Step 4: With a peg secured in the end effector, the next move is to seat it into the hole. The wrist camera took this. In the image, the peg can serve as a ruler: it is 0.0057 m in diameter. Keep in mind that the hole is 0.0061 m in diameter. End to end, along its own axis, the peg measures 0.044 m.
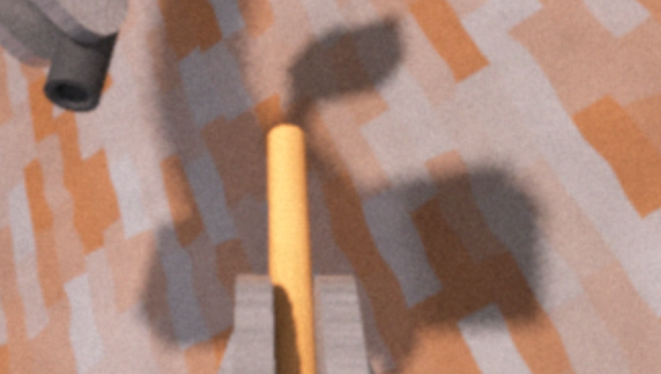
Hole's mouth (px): (71, 96)
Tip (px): (286, 134)
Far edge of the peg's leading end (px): (283, 143)
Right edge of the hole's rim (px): (88, 100)
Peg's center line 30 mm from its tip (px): (292, 308)
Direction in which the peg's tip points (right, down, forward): [0.03, -0.79, 0.62]
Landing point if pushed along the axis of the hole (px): (293, 83)

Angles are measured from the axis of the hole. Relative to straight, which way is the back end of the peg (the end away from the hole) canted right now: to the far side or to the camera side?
Camera side

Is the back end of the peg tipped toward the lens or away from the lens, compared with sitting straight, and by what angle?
Toward the lens, 10°

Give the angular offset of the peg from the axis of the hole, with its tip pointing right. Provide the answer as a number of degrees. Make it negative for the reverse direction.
-6

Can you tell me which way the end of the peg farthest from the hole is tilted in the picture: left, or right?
Right

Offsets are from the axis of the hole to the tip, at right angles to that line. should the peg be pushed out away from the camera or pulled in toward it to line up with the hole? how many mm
pushed out away from the camera, 18.7 mm

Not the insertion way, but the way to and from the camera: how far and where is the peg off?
18.7 mm too close to the camera
